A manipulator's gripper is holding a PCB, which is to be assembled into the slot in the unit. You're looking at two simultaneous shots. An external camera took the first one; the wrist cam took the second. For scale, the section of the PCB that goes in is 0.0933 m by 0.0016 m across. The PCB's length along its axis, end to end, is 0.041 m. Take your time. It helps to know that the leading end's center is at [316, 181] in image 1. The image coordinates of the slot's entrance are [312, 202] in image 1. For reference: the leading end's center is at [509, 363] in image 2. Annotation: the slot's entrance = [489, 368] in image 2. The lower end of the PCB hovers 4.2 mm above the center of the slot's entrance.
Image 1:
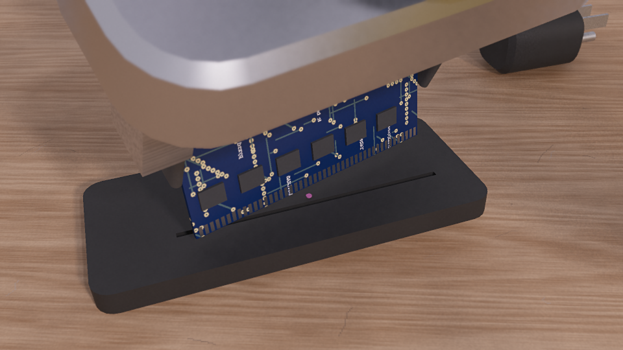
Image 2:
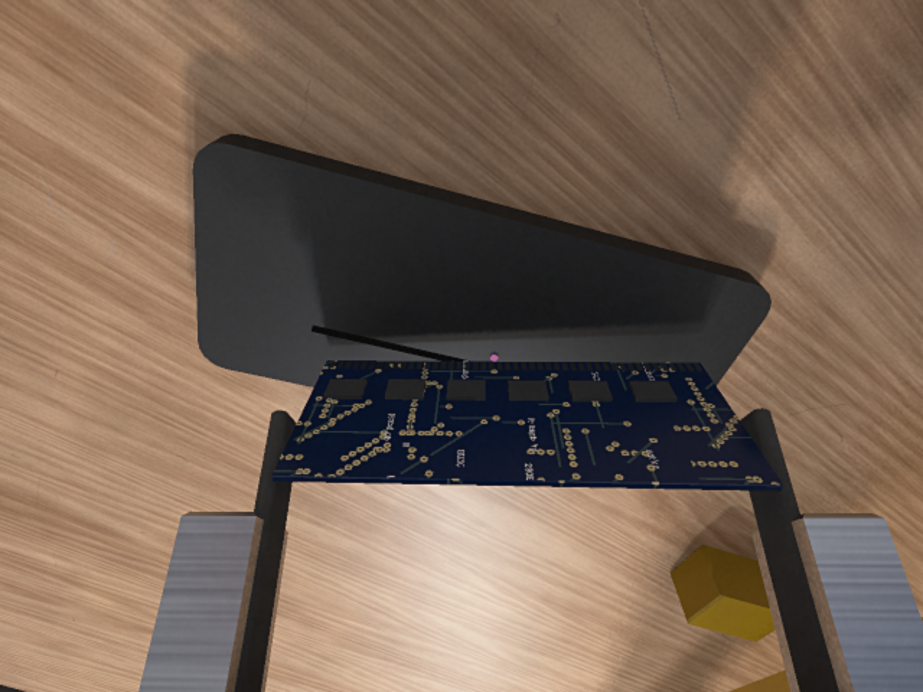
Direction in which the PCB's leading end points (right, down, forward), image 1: [0.09, 0.83, 0.56]
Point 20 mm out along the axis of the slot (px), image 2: [492, 419]
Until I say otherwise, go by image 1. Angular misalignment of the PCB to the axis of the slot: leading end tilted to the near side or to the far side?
Near side
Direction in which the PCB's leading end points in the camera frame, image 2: [0.05, -0.52, 0.85]
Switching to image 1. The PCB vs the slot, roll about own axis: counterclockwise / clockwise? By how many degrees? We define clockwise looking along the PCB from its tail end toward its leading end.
Counterclockwise, 16°
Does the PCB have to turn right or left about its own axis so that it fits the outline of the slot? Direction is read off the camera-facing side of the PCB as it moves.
Left
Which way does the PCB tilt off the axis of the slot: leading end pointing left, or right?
Right
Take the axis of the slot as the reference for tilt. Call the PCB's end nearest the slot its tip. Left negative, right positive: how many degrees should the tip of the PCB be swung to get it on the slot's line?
-3°
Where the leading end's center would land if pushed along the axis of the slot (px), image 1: [316, 190]
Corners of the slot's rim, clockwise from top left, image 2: [319, 326], [648, 401], [644, 406], [318, 333]
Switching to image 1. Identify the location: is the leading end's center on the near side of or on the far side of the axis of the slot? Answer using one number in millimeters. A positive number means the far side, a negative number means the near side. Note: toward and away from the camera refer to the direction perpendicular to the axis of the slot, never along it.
6.5
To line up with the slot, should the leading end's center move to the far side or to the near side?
Near side
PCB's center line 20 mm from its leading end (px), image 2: [514, 412]
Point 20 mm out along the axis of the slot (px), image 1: [310, 154]
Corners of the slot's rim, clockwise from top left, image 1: [181, 232], [428, 172], [431, 175], [182, 236]
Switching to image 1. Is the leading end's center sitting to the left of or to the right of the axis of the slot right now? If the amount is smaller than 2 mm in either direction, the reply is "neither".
neither
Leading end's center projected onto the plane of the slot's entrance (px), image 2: [508, 354]
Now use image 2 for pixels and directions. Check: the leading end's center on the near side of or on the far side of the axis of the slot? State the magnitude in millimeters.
Near side, 4.0 mm
